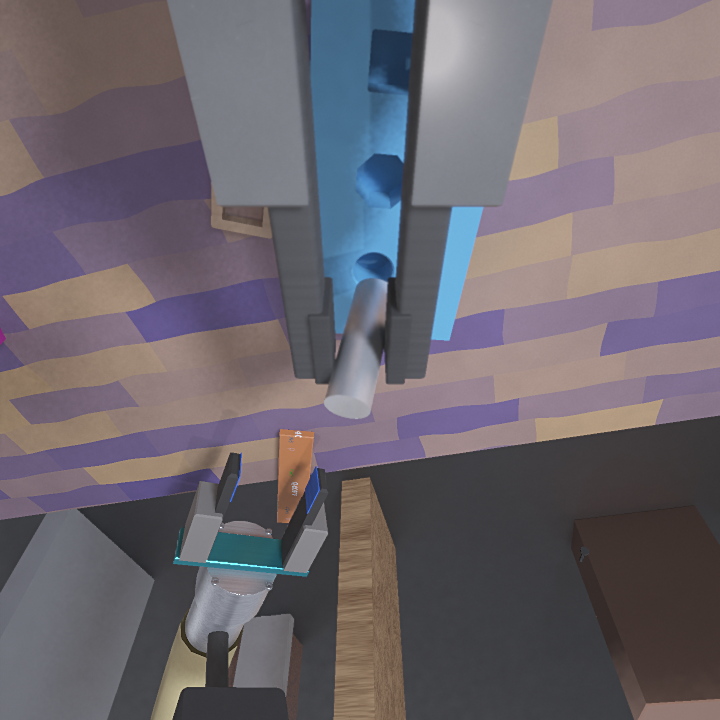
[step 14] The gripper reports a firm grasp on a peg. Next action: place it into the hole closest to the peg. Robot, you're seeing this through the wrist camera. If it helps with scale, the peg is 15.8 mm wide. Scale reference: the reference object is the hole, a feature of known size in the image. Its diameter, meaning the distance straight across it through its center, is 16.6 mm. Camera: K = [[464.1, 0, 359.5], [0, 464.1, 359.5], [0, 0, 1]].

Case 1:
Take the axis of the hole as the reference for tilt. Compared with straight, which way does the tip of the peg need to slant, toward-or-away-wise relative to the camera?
Away from the camera
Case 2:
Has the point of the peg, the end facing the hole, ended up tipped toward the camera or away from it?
Toward the camera
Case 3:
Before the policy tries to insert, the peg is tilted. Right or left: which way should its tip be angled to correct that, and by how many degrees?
Left, 12 degrees
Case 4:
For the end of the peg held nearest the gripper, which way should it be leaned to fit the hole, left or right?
right
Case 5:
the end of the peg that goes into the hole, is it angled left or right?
right
